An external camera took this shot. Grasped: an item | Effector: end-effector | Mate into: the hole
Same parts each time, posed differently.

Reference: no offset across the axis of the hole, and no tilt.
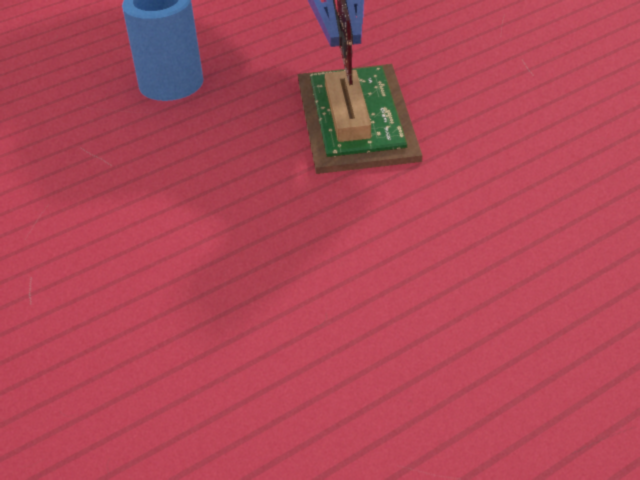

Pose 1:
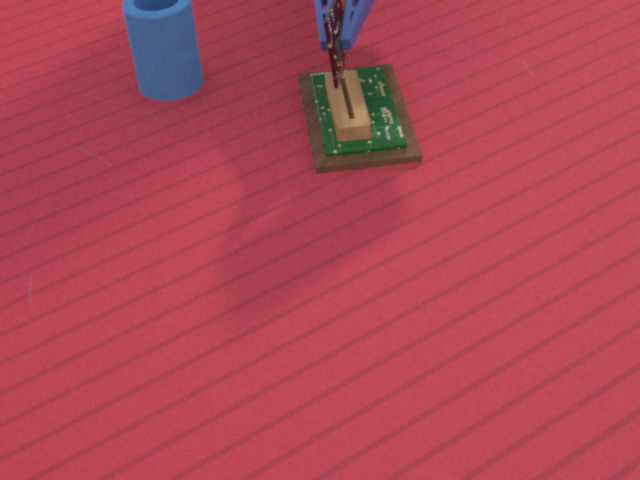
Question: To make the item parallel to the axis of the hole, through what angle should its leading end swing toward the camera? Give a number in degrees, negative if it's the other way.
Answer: -5.7

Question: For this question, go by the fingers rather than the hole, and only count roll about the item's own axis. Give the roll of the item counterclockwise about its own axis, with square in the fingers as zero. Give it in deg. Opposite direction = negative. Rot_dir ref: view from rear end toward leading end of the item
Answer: 0.0

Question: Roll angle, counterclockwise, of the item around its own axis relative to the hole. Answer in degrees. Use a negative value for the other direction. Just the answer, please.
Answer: -16.8

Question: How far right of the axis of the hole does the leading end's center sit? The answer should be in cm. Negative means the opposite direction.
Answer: -0.2

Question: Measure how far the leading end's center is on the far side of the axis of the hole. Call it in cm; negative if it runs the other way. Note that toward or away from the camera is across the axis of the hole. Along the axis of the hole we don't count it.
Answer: 0.7

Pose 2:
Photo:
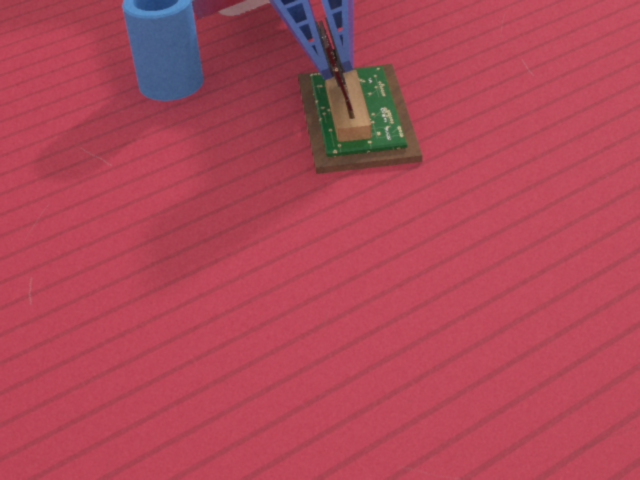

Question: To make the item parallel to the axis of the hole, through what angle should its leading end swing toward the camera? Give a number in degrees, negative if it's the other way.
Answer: -7.3

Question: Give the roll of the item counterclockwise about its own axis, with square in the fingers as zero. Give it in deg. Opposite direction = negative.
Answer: 0.0

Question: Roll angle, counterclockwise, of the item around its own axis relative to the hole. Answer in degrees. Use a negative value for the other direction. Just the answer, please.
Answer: 0.0

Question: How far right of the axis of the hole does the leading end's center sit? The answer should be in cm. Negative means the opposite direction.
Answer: 0.0

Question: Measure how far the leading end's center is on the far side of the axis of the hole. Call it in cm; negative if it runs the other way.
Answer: -0.2
